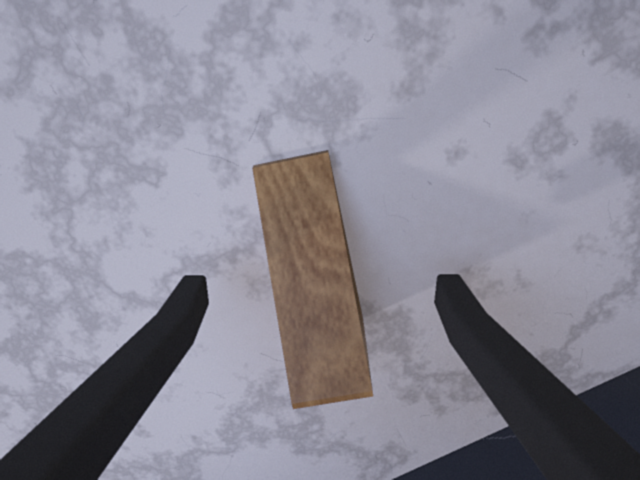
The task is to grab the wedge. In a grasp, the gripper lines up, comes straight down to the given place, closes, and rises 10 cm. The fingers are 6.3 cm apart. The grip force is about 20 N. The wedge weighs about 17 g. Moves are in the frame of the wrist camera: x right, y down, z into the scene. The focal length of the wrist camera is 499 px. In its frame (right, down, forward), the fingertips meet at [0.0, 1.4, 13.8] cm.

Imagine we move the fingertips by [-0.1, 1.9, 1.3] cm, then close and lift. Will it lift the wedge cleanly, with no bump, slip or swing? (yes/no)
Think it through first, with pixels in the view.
Open fingertips: [212, 347] and [421, 347]
Their height above the table: 2.0 cm
Way in: clear.
The fingers overlap it by 1.8 cm from their tips.
Width at the pads: 2.3 cm
Once gripped, the pads press on it about 5° from head-on.
Weight: about 17 g
Center of mass: [317, 290], 1.7 cm horizontally from the middle of where it's gripped
The pads can hold that.
Answer: yes

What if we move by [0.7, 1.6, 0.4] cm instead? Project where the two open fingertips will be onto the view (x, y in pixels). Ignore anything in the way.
[236, 345] and [457, 344]

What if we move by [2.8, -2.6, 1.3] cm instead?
[311, 200] and [519, 199]
